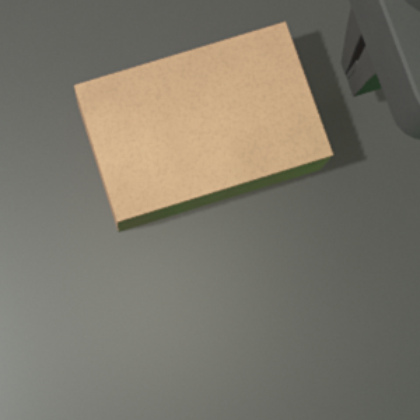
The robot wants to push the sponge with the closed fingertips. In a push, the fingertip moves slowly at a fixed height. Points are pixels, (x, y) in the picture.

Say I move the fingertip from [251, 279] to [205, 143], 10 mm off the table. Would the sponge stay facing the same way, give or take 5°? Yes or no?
Yes
